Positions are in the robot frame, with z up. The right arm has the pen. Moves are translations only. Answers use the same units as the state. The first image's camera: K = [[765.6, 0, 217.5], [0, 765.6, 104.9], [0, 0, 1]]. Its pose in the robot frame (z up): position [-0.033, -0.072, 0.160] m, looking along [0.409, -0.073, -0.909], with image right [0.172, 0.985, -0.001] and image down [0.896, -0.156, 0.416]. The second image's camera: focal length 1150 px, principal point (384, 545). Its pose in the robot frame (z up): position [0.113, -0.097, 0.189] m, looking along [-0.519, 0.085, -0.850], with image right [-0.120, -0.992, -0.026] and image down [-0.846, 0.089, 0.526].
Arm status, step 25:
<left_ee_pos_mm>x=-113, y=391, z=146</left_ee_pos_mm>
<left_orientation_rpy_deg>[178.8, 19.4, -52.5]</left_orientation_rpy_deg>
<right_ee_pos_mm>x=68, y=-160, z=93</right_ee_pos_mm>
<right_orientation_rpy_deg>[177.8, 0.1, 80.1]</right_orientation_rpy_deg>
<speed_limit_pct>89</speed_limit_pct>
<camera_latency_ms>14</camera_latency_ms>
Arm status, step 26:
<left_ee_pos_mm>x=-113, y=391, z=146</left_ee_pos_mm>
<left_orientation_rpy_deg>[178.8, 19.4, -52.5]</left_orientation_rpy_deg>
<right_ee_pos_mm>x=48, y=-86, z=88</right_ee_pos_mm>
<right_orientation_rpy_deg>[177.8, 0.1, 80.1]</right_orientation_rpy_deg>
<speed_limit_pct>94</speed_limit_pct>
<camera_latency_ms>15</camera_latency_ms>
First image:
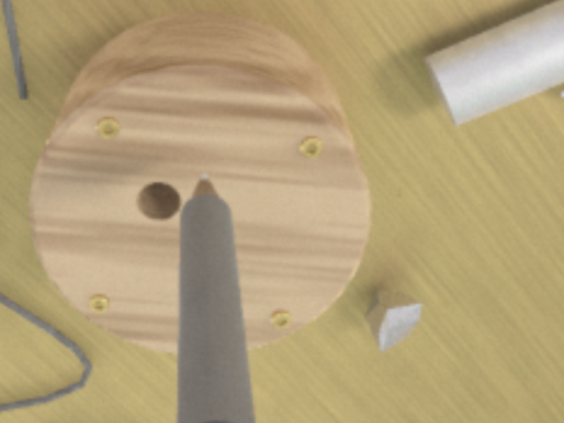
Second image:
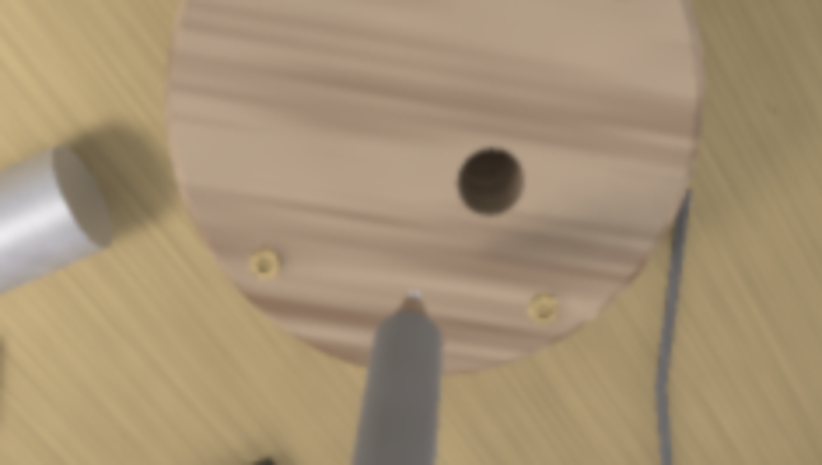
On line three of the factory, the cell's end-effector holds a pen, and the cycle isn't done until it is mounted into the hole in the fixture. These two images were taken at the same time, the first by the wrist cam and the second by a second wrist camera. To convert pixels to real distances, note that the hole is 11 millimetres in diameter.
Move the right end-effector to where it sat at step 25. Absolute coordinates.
x=68, y=-160, z=93

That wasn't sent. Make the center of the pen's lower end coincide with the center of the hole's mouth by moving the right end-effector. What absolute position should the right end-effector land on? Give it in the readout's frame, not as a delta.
x=61, y=-100, z=75

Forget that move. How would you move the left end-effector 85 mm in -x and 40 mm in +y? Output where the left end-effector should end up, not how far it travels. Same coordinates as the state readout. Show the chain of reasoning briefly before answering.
Now at x=-113, y=391, z=146
Move by x=-85, y=40, z=0
x: -113 - 85 = -198
y: 391 + 40 = 431
z: 146 + 0 = 146
So: x=-198, y=431, z=146
